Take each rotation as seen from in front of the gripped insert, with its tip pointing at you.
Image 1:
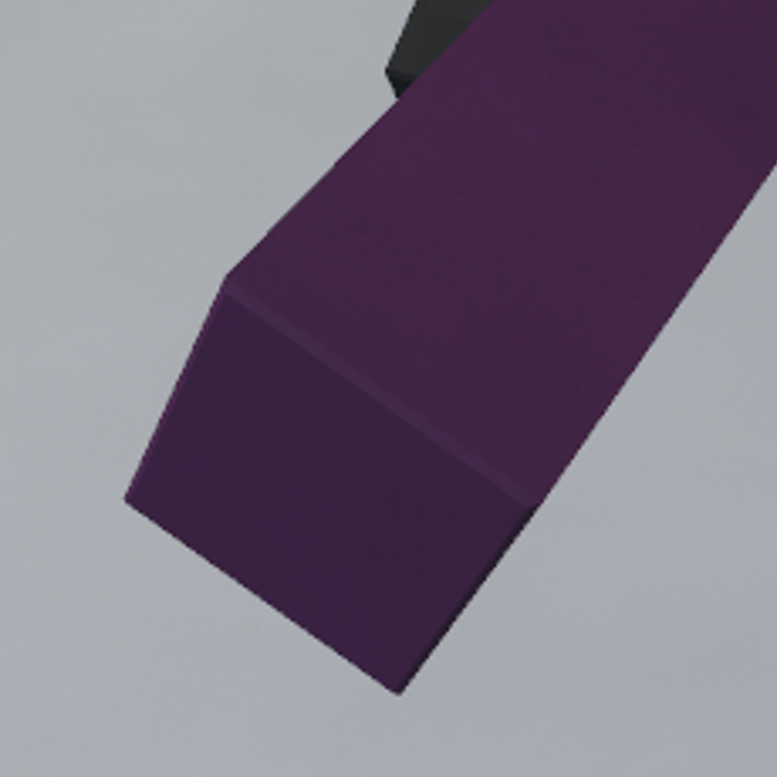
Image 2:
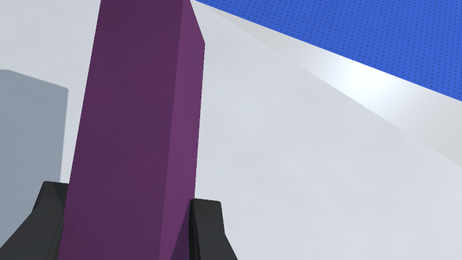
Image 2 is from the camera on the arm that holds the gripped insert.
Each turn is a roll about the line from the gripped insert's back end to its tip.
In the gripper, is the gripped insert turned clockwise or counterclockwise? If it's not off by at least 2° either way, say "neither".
clockwise

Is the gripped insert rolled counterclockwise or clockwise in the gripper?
clockwise
